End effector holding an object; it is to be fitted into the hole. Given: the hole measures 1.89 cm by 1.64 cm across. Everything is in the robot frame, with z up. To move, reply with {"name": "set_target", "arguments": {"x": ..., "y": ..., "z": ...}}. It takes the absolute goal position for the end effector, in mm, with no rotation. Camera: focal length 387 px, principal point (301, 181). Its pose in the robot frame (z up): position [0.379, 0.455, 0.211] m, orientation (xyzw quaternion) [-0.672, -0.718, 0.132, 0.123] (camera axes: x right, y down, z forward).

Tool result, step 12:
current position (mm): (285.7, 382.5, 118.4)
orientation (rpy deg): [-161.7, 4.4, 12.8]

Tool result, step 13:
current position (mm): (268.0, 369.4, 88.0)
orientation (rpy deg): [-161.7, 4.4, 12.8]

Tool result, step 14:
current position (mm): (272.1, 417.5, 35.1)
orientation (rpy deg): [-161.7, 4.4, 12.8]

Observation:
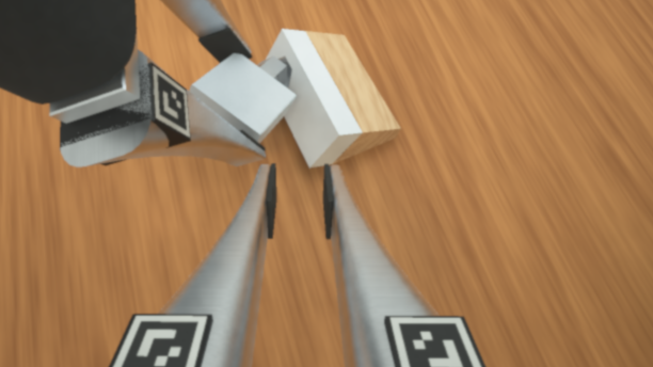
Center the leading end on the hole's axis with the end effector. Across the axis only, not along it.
{"name": "set_target", "arguments": {"x": 272.4, "y": 416.0, "z": 32.7}}
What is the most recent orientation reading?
[-161.7, 4.4, 12.8]
